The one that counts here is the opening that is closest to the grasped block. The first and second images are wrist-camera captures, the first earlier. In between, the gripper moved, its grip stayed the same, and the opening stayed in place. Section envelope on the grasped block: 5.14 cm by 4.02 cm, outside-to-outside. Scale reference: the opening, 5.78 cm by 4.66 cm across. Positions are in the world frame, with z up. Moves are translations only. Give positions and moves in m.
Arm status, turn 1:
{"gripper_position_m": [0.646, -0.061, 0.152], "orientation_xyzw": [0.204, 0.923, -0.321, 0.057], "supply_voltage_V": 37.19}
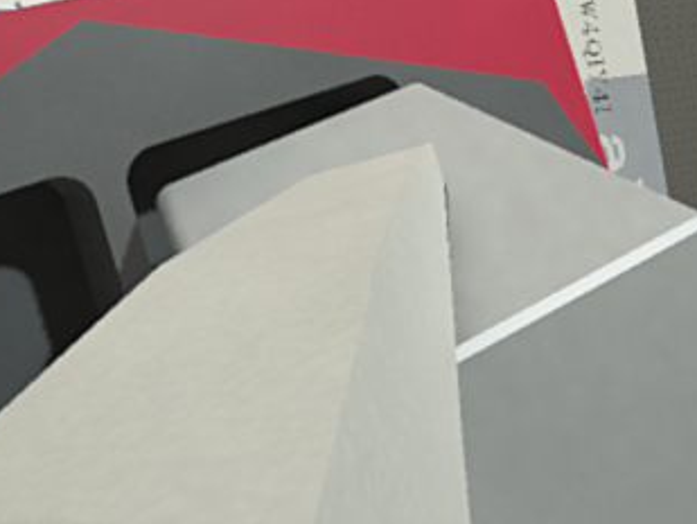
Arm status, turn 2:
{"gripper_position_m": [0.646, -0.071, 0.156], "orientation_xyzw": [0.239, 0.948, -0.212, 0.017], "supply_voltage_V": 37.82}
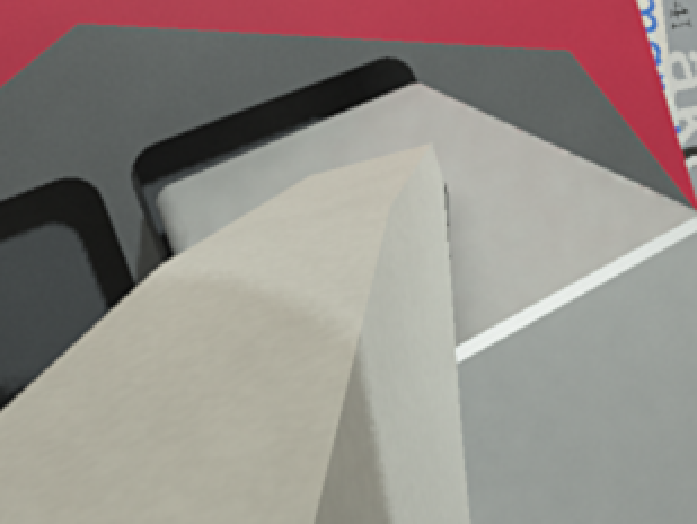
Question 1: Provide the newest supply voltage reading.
37.82 V
